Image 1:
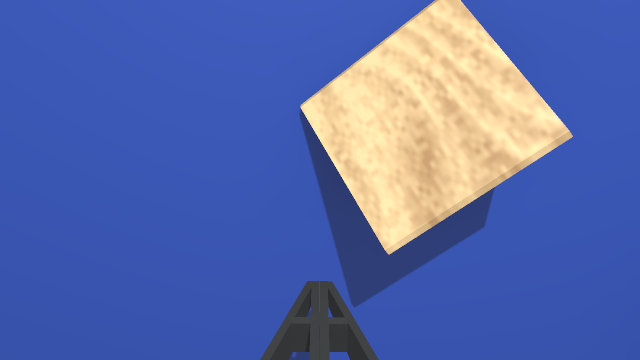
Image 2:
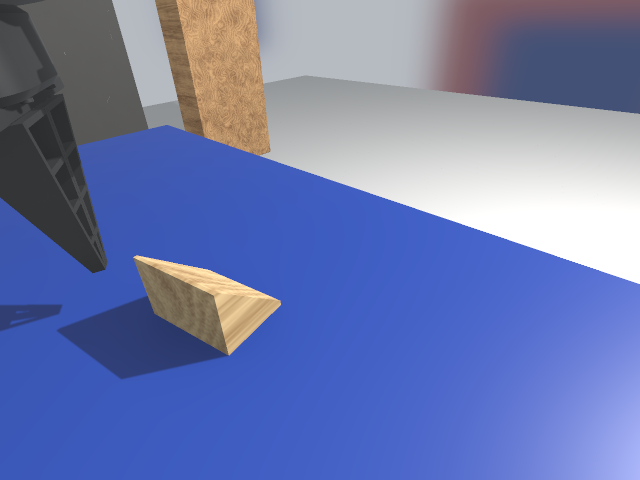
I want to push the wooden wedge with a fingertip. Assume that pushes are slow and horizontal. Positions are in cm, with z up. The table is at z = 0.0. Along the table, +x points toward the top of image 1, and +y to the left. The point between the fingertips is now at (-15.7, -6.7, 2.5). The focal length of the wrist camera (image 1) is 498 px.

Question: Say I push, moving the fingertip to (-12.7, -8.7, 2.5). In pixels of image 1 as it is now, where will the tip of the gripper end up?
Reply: (385, 205)

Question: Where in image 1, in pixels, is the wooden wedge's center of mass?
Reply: (427, 127)

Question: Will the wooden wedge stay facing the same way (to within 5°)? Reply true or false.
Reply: true

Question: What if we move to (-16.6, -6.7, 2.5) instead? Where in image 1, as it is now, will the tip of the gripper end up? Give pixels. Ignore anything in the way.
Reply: (319, 309)

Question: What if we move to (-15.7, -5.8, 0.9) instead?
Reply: (292, 261)

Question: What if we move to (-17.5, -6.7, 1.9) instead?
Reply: (319, 318)
